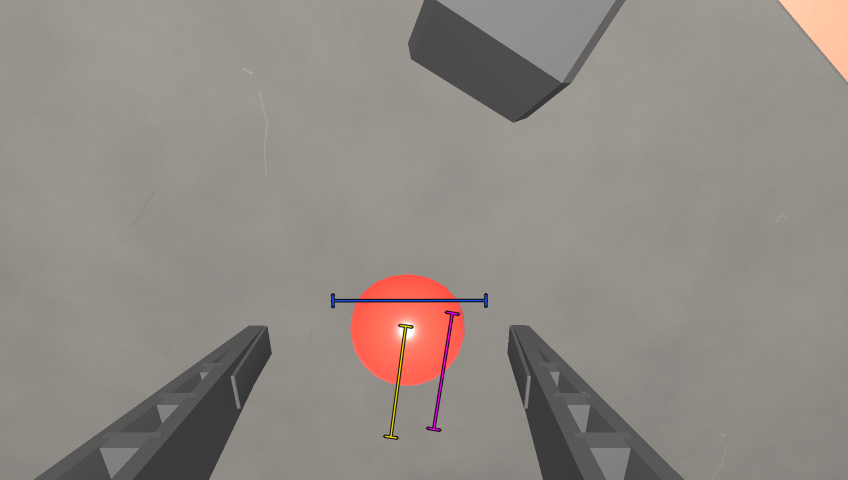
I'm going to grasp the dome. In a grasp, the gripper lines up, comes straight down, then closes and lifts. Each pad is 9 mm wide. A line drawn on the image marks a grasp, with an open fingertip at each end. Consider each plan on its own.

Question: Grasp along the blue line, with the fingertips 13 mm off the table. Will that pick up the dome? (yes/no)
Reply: no

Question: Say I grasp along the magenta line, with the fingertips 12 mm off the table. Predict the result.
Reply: A finger hits the dome on the way in.
